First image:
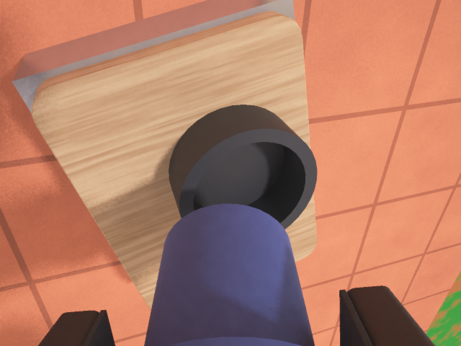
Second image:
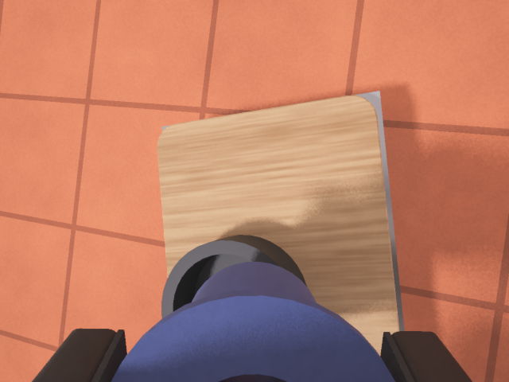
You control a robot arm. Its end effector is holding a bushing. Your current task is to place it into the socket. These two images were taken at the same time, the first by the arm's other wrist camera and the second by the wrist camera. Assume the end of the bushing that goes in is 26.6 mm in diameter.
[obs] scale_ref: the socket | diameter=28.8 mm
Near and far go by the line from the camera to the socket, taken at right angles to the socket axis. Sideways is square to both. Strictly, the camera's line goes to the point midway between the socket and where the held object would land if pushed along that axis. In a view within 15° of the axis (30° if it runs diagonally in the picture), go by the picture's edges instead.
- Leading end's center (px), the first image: [227, 254]
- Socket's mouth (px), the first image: [251, 195]
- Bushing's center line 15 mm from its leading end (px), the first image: [228, 317]
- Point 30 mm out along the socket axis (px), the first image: [314, 295]
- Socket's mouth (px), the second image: [226, 314]
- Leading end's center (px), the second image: [253, 327]
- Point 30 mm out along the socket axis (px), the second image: [161, 368]
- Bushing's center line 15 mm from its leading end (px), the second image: [253, 367]
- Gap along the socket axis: 1.3 cm
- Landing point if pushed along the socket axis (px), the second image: [270, 309]
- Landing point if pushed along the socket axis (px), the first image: [210, 215]
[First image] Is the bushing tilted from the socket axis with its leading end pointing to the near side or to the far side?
Far side
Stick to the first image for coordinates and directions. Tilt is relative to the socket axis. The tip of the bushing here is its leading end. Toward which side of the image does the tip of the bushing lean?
Right
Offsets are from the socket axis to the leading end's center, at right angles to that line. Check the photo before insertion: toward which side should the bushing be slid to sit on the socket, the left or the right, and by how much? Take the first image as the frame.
The right, 11 mm
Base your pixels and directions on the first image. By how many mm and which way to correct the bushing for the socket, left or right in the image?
11 mm right
